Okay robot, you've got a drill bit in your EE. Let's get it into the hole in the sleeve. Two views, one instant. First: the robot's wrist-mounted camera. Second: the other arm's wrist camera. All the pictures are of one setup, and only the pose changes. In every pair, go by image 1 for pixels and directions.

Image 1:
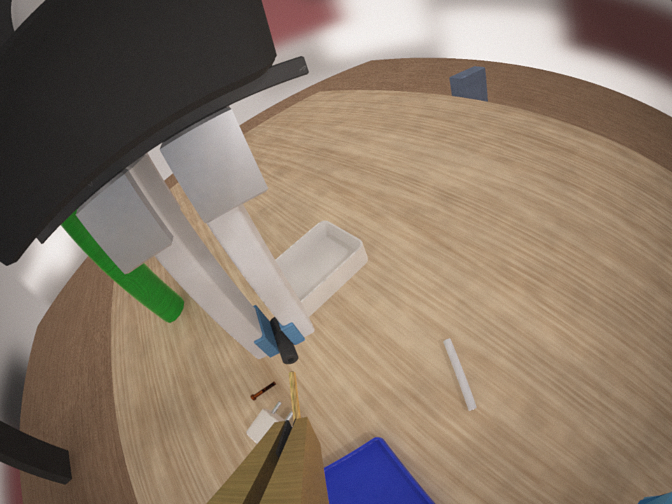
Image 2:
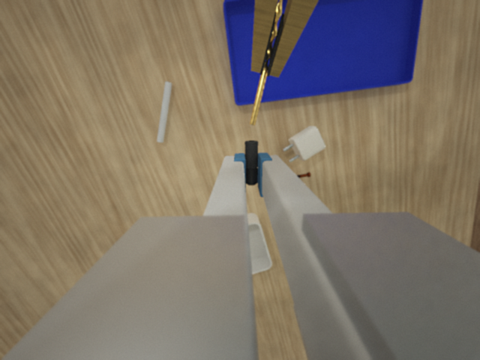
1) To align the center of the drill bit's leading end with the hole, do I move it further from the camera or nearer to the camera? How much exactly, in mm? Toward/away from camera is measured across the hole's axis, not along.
5.3 mm further
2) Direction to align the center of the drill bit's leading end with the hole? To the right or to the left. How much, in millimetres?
1.5 mm right
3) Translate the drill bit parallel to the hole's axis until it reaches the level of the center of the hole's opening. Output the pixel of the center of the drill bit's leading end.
(285, 355)

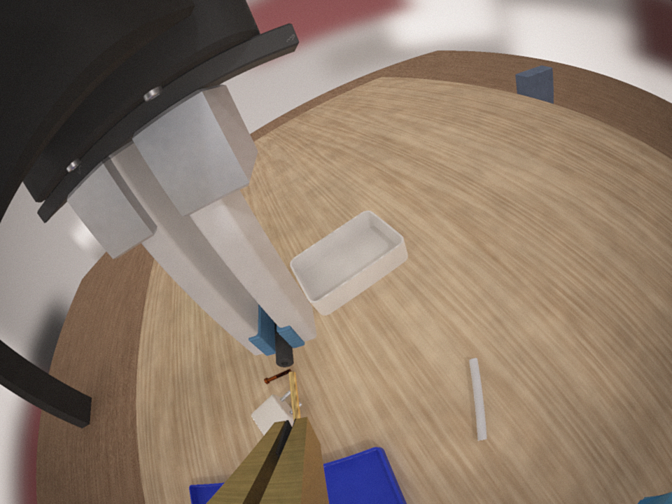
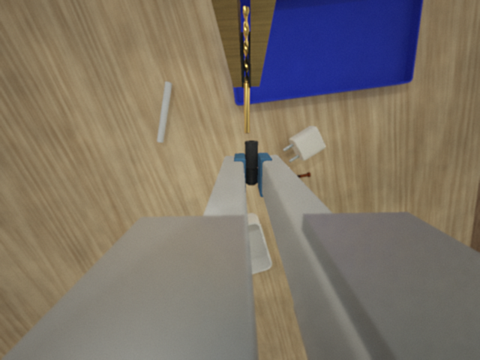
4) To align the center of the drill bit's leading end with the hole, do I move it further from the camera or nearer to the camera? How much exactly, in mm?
0.2 mm nearer
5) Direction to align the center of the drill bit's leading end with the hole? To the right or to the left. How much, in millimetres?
2.9 mm left
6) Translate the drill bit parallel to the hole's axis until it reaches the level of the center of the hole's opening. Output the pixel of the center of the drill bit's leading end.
(291, 363)

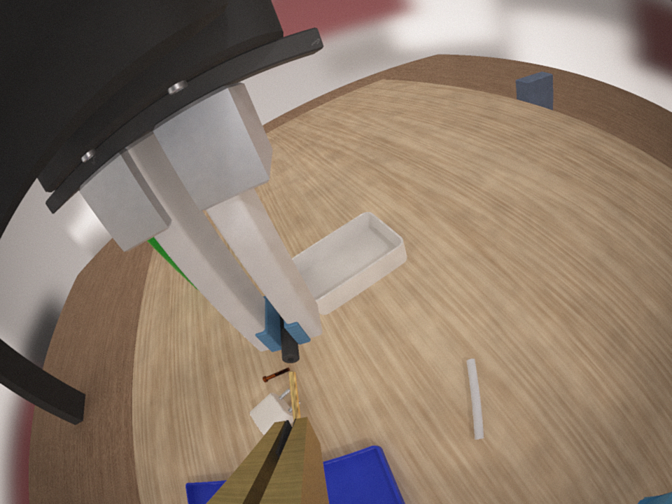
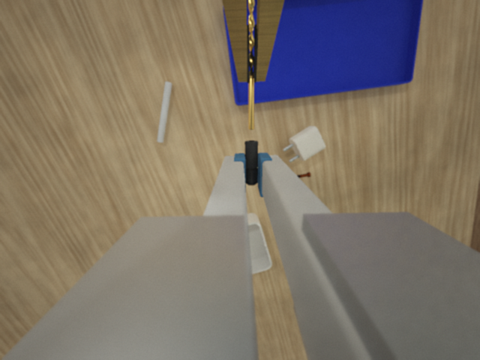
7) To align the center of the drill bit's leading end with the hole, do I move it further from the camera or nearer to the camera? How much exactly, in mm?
0.0 mm
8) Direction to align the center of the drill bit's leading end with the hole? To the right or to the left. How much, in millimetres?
0.0 mm
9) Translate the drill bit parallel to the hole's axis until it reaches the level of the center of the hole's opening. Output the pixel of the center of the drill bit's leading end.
(290, 359)

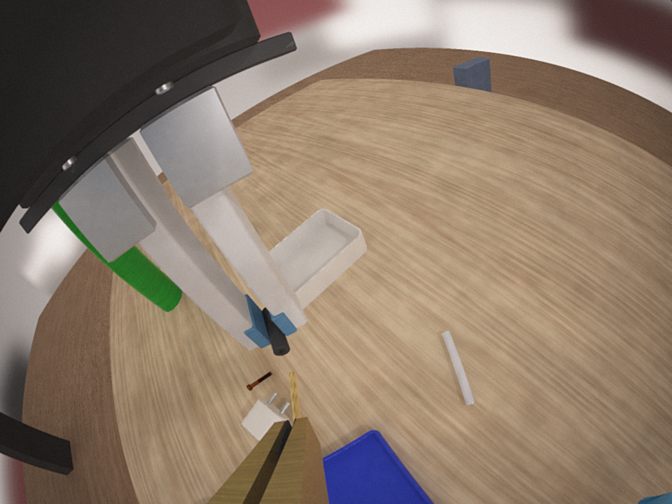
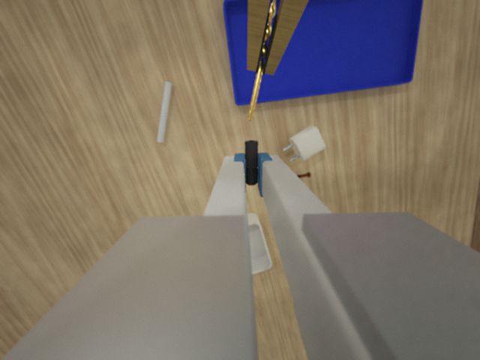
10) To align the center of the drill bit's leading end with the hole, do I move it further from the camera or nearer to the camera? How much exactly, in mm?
0.9 mm nearer
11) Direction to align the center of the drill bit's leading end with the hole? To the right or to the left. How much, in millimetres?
1.2 mm left
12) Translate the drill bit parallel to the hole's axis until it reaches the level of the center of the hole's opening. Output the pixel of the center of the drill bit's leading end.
(284, 351)

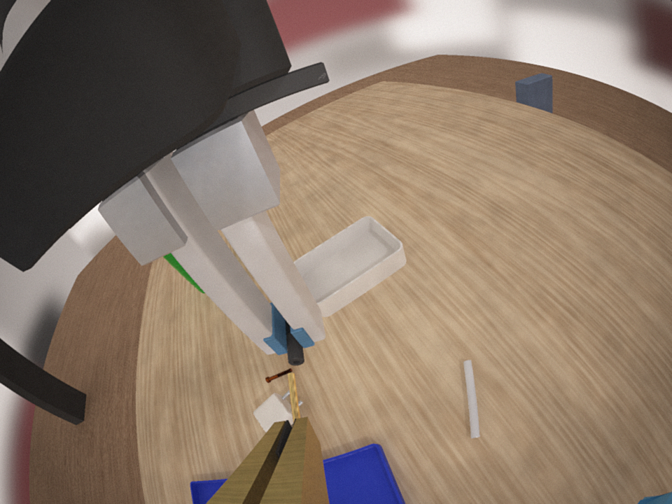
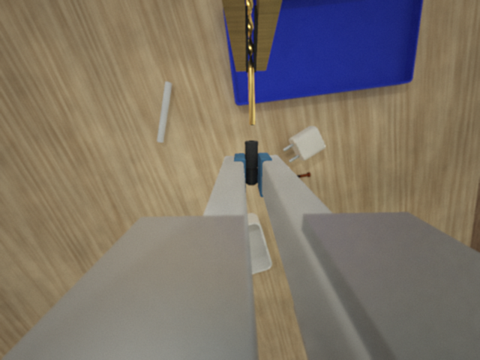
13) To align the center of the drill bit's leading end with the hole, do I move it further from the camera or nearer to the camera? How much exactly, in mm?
7.6 mm further
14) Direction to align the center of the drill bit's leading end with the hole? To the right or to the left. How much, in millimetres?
3.0 mm right
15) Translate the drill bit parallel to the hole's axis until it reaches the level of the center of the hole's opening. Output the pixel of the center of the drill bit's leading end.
(289, 355)

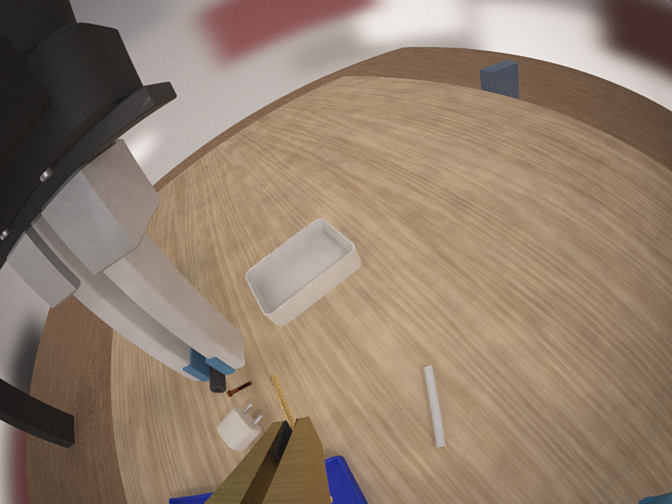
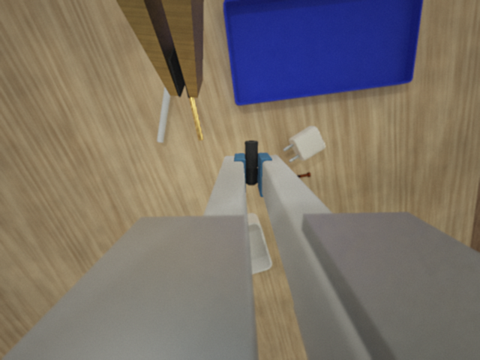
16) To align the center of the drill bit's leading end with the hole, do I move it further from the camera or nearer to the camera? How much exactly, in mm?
15.3 mm further
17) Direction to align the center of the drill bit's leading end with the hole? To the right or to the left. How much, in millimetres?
26.4 mm left
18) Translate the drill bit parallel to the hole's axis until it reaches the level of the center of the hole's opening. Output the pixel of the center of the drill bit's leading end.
(272, 373)
